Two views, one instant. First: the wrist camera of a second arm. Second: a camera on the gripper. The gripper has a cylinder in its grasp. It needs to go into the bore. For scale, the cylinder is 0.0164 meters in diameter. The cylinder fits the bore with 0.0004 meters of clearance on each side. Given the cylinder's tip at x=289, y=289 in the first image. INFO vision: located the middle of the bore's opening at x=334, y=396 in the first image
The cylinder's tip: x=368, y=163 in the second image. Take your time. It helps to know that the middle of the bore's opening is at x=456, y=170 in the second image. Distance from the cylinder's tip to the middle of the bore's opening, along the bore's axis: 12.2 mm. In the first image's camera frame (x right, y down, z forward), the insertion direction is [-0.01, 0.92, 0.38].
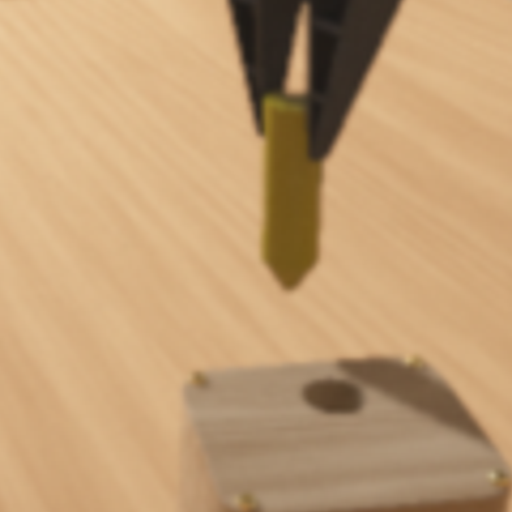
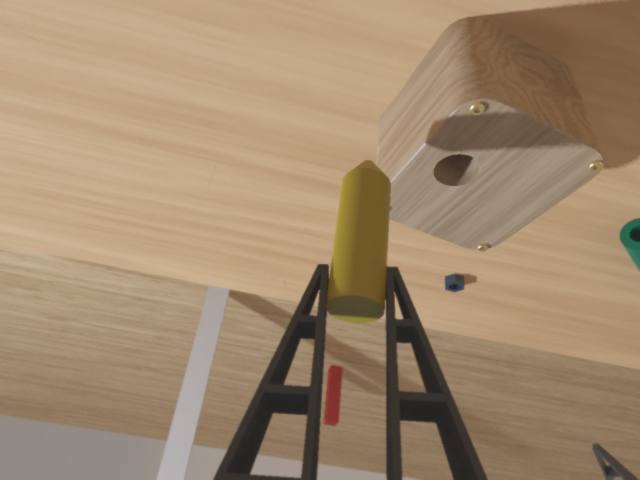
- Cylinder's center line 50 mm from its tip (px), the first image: x=294, y=122
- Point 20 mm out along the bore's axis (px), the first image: x=340, y=328
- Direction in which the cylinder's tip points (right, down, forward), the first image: [0.02, 0.93, 0.37]
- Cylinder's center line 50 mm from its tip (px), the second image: x=356, y=290
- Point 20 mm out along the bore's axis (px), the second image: x=460, y=211
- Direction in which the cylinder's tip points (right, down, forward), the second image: [0.12, -0.81, 0.58]
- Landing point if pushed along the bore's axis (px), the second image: x=369, y=139
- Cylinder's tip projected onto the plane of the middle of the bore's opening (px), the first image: x=286, y=328
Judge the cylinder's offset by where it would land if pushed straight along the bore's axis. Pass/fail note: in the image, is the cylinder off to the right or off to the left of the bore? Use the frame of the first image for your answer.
Off to the left
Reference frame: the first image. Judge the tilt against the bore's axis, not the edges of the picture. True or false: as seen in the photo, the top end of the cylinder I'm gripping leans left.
True
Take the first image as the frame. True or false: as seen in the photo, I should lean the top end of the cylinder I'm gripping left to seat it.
False
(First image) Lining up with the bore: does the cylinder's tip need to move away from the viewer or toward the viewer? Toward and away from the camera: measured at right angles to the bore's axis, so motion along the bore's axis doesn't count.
Toward
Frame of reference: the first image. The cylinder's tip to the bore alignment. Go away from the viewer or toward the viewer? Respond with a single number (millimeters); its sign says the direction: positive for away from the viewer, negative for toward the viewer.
-33.4
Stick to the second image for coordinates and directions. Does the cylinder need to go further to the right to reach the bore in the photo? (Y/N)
Y
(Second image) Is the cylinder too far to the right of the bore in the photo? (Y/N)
N
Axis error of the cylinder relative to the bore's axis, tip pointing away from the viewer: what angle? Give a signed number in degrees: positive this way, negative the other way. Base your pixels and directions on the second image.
-0.5
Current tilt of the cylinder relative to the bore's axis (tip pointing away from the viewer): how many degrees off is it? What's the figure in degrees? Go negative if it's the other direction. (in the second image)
-0.5
